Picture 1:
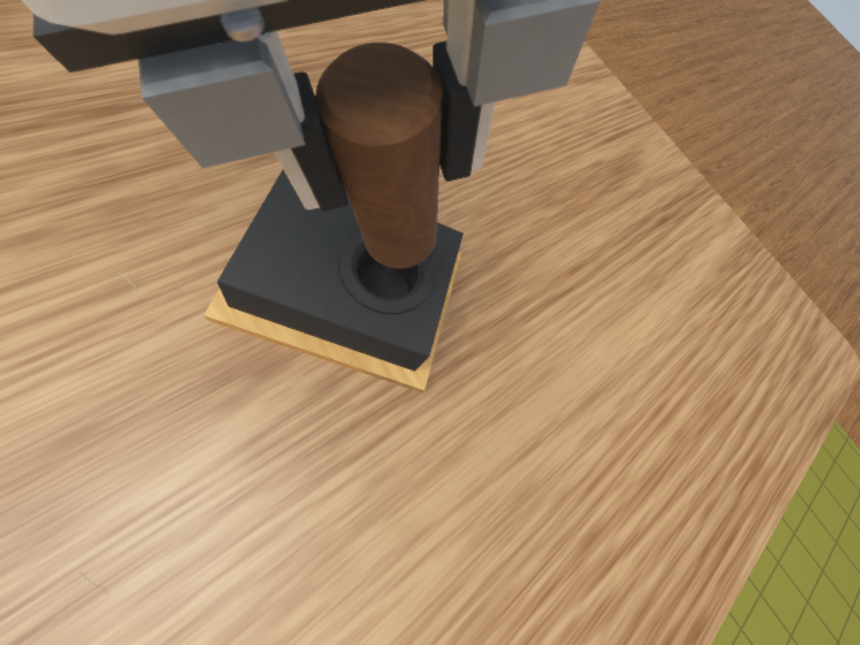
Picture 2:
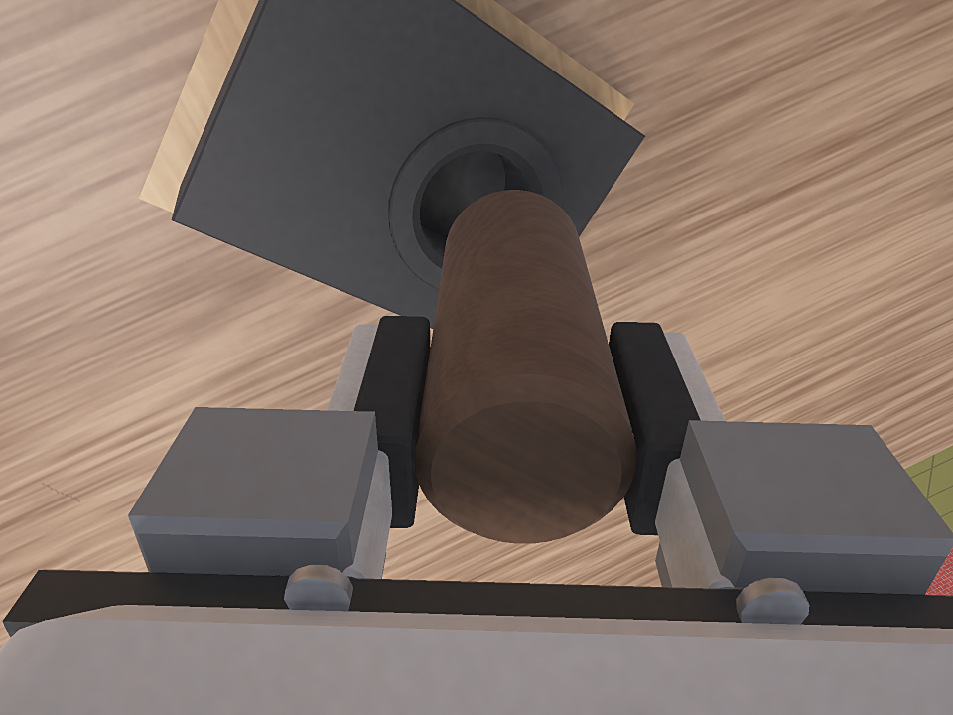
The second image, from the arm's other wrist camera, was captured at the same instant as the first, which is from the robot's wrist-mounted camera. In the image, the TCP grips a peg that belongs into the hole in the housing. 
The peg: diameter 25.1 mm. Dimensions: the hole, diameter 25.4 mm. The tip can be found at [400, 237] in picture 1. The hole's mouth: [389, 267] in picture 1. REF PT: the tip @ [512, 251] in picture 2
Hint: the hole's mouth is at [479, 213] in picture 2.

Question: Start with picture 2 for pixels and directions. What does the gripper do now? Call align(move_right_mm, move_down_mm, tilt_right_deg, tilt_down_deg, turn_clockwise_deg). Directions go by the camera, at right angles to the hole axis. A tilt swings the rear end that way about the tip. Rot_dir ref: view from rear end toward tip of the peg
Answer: align(0.1, 0.0, 18, -1, 0)
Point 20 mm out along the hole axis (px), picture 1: [400, 239]
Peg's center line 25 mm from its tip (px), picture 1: [394, 195]
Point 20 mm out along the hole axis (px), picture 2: [509, 248]
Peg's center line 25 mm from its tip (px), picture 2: [516, 316]
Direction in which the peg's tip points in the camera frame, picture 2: [0.02, -0.54, 0.84]
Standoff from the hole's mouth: 21.5 mm
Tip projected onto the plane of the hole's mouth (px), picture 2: [479, 213]
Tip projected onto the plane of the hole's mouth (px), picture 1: [388, 267]
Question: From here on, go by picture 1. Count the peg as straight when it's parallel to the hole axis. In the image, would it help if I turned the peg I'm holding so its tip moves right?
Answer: No
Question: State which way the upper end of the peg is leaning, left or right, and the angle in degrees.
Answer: Left, 14 degrees
